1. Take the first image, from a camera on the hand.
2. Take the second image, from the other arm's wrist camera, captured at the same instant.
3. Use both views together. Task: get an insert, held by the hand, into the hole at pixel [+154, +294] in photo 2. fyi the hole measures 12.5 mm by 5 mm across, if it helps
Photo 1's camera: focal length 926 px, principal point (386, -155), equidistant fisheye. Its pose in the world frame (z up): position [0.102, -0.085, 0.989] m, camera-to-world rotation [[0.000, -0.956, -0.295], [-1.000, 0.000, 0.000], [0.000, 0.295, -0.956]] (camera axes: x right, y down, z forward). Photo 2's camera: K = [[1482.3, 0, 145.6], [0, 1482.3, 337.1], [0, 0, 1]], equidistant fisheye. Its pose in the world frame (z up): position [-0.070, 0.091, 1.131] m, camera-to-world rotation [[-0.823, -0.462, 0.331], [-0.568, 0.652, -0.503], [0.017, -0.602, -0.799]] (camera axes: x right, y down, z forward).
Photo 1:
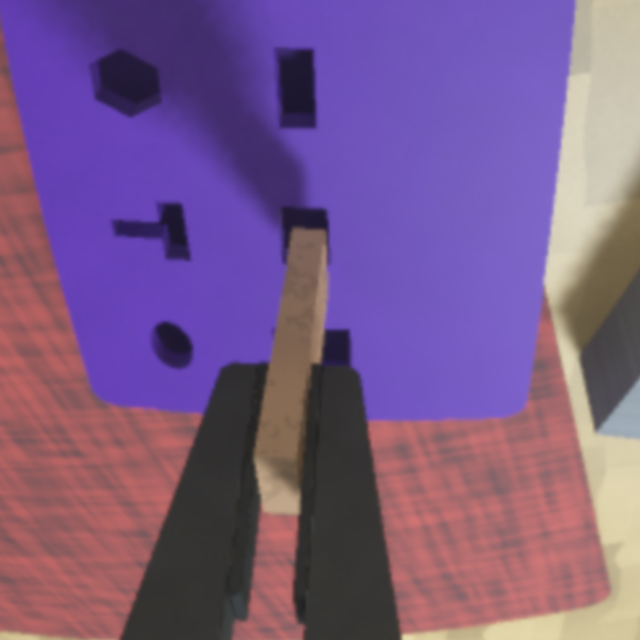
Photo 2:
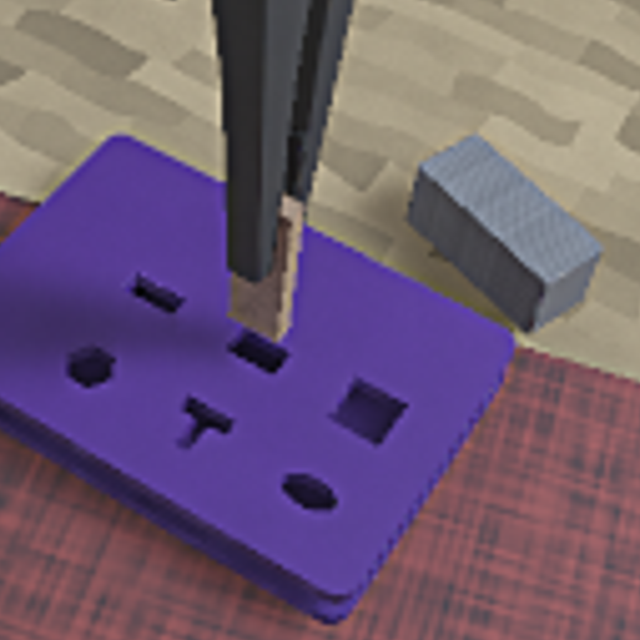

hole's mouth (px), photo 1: (295, 89)
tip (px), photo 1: (310, 260)
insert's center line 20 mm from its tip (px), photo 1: (295, 367)
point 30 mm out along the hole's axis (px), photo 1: (271, 239)
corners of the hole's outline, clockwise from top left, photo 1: (274, 48), (313, 48), (316, 128), (279, 128)
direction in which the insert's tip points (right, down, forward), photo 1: [0.03, -0.29, 0.96]
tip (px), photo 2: (257, 322)
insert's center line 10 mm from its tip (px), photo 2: (261, 292)
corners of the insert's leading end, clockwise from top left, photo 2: (239, 302), (288, 329), (277, 343), (227, 316)
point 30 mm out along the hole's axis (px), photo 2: (157, 198)
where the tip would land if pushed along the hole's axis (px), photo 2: (255, 343)
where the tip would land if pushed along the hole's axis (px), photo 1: (314, 229)
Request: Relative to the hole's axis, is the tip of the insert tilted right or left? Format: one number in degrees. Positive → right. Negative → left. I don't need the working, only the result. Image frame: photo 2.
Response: 1
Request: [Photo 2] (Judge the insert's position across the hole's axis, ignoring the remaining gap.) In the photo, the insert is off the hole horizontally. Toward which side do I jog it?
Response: The left side
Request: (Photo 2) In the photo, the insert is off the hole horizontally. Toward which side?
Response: The right side
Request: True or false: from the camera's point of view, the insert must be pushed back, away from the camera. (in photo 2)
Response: True
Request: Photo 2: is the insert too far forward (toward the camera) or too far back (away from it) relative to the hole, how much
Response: too far forward, 11 mm
